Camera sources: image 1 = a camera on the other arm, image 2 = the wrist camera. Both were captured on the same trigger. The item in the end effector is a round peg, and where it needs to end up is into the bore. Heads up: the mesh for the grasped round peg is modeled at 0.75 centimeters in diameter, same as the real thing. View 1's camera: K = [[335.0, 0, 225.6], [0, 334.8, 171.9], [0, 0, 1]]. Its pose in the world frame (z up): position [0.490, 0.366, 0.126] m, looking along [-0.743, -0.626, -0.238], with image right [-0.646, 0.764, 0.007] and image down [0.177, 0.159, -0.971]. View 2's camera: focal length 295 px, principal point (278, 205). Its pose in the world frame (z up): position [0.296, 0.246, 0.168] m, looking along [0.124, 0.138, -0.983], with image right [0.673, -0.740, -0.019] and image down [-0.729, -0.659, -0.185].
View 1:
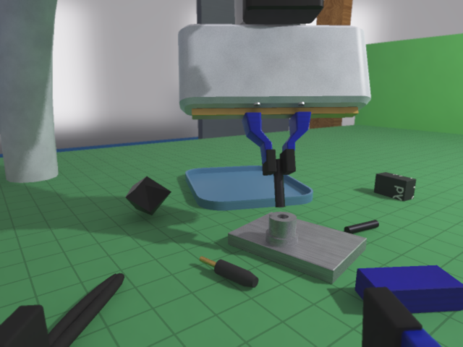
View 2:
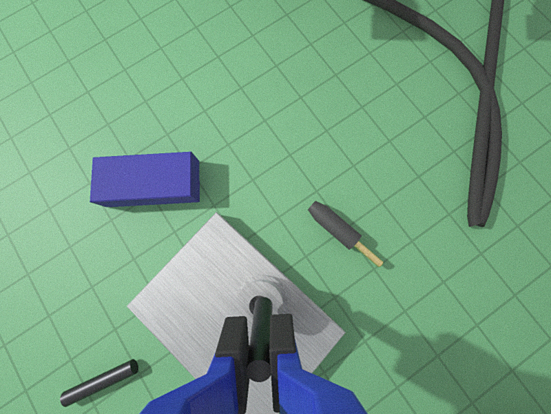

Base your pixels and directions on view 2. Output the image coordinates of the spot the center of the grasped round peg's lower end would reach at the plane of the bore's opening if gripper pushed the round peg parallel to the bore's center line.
(264, 302)
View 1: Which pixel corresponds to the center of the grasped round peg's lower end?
(280, 207)
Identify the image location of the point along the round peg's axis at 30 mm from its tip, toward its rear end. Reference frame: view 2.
(260, 354)
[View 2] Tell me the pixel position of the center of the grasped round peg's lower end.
(263, 305)
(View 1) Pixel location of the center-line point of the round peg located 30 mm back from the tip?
(278, 168)
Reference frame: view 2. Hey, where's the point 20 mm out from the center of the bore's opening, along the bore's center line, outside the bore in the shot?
(254, 313)
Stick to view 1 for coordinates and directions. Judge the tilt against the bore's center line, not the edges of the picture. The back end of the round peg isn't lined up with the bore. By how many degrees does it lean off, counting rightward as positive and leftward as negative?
-6°
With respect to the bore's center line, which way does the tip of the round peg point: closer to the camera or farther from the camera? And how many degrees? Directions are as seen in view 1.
Closer, 21 degrees
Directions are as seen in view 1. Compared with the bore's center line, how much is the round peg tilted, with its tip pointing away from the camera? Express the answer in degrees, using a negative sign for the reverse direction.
-21
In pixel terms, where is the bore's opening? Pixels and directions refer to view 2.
(259, 306)
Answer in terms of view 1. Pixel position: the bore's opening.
(282, 216)
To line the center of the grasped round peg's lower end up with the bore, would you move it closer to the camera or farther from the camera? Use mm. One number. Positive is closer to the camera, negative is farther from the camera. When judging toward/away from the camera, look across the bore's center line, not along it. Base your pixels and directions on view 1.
-2.0
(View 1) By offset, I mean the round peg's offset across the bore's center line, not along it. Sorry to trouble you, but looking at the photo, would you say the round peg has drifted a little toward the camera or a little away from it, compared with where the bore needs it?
toward
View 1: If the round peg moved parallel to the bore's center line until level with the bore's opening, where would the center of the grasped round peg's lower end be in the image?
(279, 217)
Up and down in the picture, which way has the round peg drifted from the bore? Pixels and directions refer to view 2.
Up
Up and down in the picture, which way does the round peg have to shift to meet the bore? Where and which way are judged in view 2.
Down
